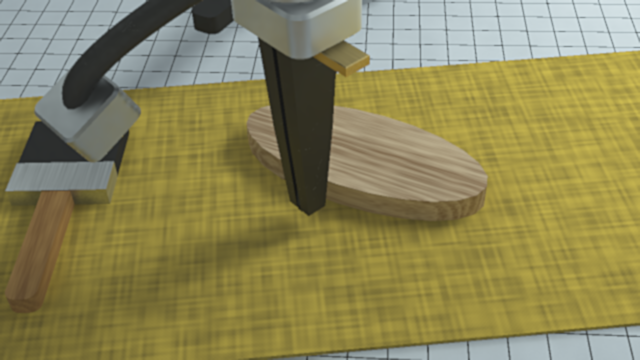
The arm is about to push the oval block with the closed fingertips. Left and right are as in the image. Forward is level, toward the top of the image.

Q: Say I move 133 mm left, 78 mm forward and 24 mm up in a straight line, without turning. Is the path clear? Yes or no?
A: Yes
